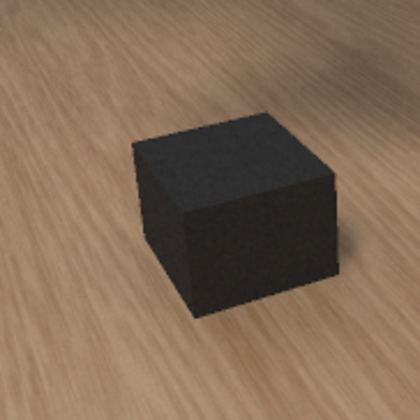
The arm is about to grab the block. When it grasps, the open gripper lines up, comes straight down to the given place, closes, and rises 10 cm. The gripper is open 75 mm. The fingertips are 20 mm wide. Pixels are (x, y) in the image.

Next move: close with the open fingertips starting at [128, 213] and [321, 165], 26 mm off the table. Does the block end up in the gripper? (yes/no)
yes
